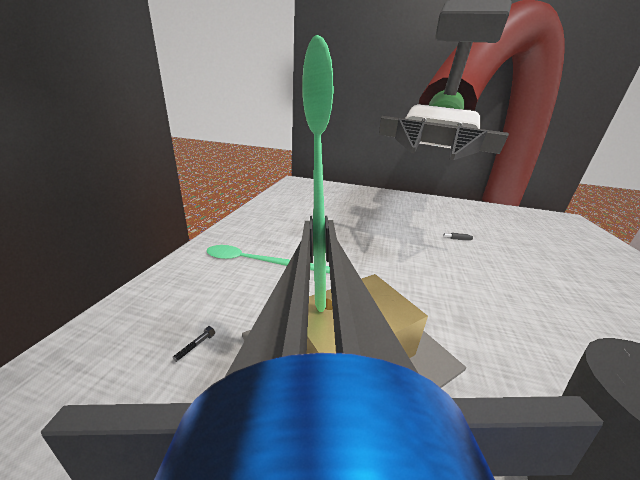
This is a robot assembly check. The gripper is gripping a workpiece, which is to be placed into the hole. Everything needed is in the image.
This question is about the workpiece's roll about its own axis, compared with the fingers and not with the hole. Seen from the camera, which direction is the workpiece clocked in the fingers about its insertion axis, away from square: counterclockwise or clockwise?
counterclockwise
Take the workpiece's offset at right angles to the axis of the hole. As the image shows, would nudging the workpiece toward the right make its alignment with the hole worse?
No
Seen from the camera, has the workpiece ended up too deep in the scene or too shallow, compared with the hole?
Too shallow
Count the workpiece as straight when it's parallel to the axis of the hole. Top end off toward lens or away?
away
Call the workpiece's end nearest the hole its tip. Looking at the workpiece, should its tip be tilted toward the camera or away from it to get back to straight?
away
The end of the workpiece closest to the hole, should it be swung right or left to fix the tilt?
It should be swung left.
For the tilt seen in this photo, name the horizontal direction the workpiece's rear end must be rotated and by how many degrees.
Right, 5°
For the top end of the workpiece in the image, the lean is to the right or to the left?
left
